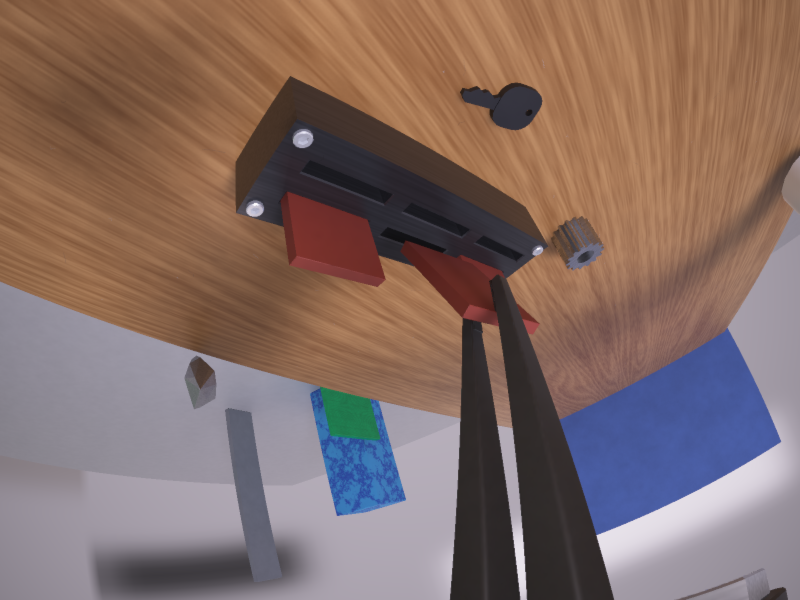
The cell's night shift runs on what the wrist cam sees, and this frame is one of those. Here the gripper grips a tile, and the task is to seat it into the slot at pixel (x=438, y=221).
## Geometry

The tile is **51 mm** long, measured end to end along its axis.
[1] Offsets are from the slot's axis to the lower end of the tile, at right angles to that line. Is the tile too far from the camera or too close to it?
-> Too far from the camera, by 4.9 mm.

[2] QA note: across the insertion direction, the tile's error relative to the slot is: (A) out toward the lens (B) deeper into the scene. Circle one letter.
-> B

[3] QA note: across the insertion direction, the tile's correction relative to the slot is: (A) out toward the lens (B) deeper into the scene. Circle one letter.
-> A

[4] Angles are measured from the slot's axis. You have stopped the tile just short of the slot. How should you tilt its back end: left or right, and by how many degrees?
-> Left, 16°

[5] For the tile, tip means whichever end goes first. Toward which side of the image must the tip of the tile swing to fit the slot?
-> Right

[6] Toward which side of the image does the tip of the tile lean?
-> Left

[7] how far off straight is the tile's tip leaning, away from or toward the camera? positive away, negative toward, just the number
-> +19°

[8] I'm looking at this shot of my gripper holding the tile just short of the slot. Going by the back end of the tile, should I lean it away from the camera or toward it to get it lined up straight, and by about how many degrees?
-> Away from the camera, 19°

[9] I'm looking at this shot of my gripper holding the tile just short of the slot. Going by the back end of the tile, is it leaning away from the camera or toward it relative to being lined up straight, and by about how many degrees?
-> Toward the camera, 19°

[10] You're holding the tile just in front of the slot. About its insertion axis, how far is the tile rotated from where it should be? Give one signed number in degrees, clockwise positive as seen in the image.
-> -4°

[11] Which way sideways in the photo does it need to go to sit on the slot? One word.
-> right
